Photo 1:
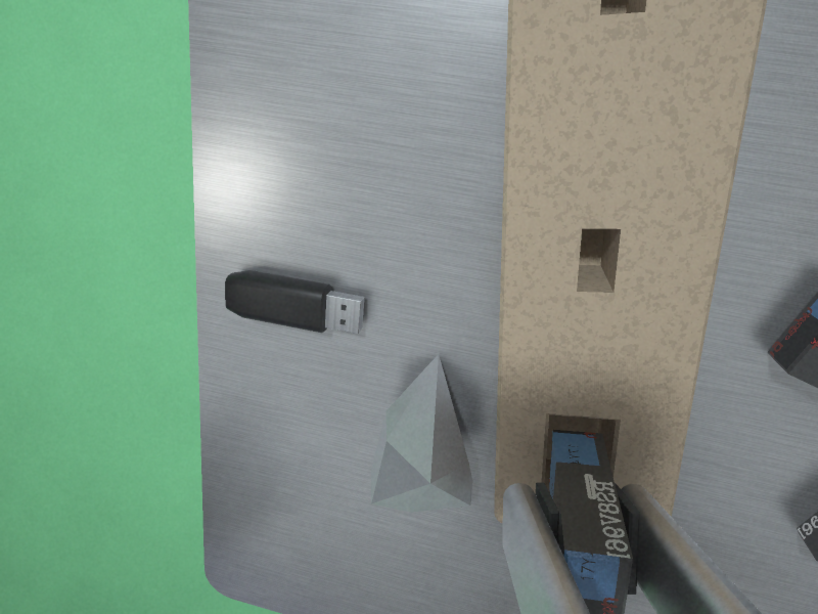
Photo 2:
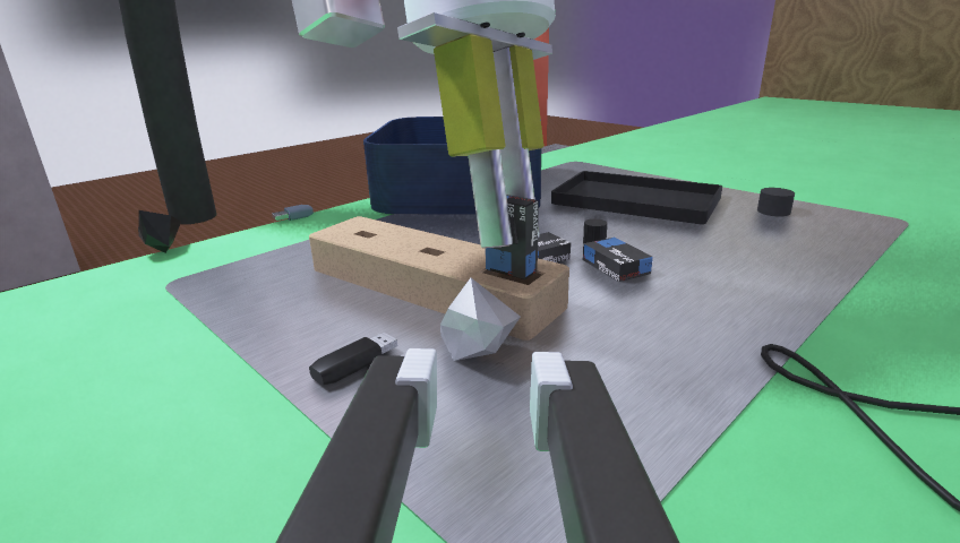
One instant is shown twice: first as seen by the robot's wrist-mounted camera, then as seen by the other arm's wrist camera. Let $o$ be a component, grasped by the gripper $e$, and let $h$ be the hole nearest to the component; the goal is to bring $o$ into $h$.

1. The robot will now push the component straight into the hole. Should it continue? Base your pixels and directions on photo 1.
Yes. It's lined up and straight, so push it straight in.
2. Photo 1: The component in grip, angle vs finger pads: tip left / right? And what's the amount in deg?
10° right
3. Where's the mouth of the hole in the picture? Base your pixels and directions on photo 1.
(577, 466)
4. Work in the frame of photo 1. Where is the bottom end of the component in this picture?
(573, 470)
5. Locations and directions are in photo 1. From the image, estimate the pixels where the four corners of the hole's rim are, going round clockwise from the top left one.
(549, 416), (616, 421), (604, 514), (543, 507)
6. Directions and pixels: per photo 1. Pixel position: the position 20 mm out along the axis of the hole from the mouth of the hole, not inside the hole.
(585, 517)
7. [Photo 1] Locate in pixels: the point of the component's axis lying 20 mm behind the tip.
(580, 521)
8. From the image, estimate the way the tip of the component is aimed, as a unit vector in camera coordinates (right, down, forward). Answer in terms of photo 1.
[0.20, -0.36, 0.91]
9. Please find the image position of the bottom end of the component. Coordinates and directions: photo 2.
(511, 271)
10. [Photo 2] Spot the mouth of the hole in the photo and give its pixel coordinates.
(512, 272)
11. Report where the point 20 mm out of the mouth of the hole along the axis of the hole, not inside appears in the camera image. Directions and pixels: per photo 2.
(511, 241)
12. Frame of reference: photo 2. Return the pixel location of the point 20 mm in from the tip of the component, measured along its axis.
(511, 239)
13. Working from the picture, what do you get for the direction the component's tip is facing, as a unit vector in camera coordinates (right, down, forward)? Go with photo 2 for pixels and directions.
[0.03, 0.91, 0.41]
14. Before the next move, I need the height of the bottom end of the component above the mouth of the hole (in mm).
1.4
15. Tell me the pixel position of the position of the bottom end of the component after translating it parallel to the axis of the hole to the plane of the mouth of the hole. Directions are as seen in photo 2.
(511, 273)
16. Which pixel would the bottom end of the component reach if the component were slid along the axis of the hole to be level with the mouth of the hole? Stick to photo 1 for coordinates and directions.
(572, 467)
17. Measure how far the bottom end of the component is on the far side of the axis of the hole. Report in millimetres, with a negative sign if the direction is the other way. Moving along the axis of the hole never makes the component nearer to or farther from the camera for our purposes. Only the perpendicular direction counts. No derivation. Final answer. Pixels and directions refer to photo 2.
-1.3
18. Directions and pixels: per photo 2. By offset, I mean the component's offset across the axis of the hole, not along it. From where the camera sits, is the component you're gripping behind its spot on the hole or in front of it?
In front
